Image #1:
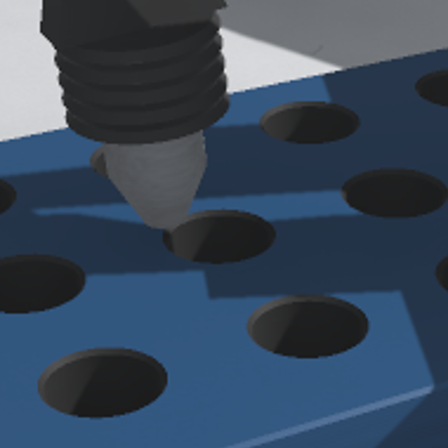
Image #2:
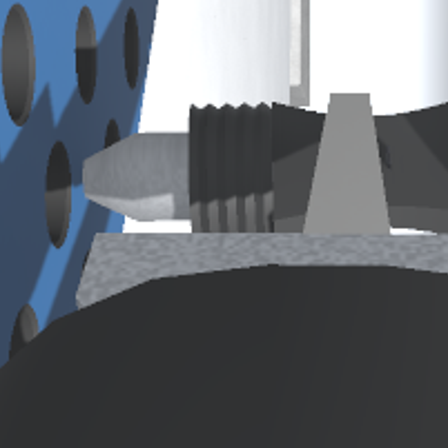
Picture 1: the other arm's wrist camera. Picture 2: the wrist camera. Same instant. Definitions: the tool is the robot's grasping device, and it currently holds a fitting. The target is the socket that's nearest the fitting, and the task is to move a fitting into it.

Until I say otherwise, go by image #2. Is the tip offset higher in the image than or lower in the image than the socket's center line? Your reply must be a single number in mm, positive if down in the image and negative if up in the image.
-2
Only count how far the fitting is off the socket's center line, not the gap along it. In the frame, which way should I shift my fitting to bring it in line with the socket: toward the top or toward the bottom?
bottom
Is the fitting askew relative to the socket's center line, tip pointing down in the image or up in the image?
down
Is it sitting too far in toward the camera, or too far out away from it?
Too far out away from it
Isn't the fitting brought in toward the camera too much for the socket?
No
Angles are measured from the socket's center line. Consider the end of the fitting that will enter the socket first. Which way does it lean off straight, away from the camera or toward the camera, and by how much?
Toward the camera, 3°
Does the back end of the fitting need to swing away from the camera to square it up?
No
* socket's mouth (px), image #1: [219, 235]
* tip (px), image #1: [165, 218]
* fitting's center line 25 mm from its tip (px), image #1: [134, 17]
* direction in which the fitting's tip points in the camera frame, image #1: [0.05, 0.76, 0.65]
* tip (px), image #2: [86, 178]
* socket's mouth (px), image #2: [58, 194]
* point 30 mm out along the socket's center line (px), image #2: [294, 195]
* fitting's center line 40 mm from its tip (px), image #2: [386, 170]
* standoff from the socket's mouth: 2 mm
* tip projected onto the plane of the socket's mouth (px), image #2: [70, 178]
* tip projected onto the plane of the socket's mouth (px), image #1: [166, 233]
